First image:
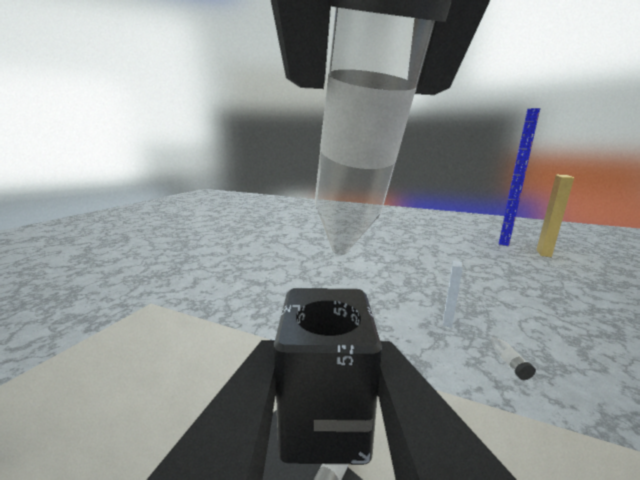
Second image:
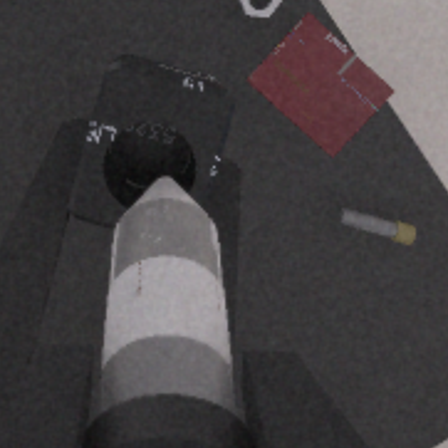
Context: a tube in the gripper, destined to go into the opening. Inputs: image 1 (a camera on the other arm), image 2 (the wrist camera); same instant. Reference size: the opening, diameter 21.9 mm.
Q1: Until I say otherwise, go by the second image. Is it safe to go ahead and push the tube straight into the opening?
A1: No. Swing the tube's back end 22.3 degrees toward the top of the picture, pivoting on its leading end. Shift the tube 3.4 mm left. Then slide it straight in.
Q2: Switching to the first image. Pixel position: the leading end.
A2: (339, 250)
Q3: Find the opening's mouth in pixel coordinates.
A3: (328, 316)
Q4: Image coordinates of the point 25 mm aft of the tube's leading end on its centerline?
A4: (353, 179)
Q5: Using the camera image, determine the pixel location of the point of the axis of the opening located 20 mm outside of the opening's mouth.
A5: (329, 260)
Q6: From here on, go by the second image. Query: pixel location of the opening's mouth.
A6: (149, 168)
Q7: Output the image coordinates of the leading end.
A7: (165, 186)
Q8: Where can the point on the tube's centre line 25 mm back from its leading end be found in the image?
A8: (166, 270)
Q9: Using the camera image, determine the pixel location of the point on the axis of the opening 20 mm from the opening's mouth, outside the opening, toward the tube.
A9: (148, 187)
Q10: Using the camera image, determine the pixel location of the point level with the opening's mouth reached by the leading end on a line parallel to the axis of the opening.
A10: (164, 165)
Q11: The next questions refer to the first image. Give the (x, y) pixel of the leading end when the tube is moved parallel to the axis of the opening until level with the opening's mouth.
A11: (337, 313)
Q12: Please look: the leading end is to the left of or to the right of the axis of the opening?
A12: right
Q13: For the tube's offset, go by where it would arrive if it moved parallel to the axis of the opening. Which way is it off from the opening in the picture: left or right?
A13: Right
